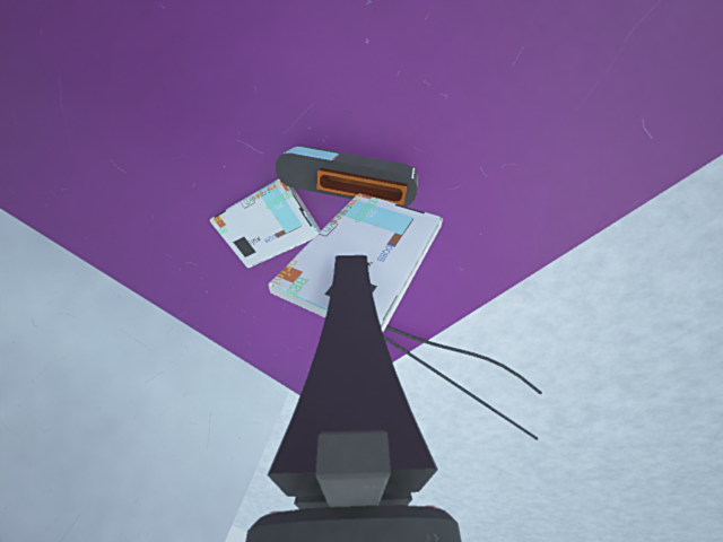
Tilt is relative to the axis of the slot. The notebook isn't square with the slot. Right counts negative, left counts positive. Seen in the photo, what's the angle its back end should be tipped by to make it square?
-13°
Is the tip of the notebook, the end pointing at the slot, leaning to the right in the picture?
Yes
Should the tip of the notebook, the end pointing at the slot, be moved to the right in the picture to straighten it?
No
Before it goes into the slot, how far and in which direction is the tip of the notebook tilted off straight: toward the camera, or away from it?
16° toward the camera
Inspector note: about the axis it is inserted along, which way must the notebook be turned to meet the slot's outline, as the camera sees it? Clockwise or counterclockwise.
clockwise
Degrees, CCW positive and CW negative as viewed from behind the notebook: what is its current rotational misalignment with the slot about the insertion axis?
3°
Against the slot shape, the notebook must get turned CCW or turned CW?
CW
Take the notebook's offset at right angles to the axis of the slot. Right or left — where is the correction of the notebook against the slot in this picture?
Left
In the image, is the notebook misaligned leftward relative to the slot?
No
